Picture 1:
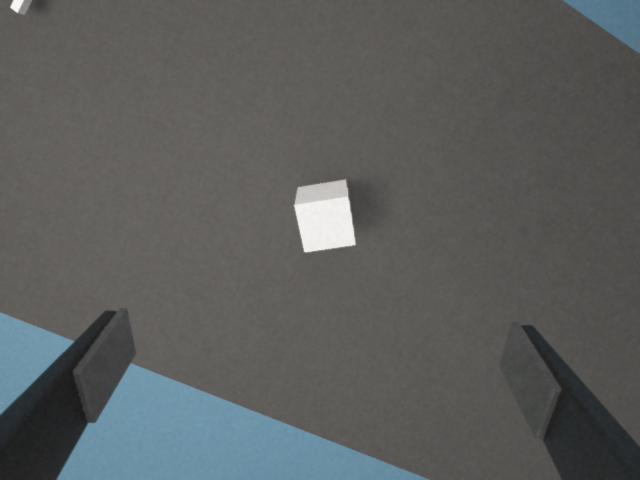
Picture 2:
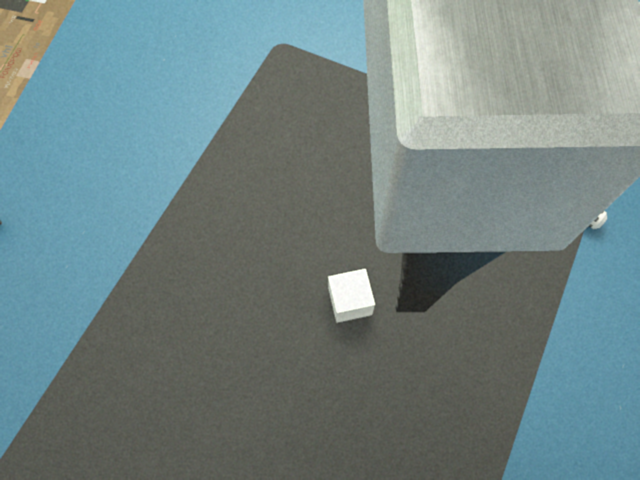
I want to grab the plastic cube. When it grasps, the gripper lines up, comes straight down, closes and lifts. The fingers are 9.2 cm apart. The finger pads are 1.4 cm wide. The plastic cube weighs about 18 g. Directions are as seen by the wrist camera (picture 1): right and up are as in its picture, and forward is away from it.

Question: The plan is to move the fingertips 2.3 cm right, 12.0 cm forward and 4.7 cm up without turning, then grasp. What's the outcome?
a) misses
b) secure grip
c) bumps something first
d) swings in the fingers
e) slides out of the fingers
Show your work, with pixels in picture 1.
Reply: Open fingertips: (274, 194) and (450, 200)
Their height above the table: 1.6 cm
Way in: clear.
The fingers overlap it by 1.1 cm from their tips.
Width at the pads: 2.7 cm
Once gripped, the pads press on it about 5° from head-on.
Weight: about 18 g
Center of mass: (325, 215), 1.1 cm horizontally from the middle of where it's gripped
The pads can hold that.
Answer: b
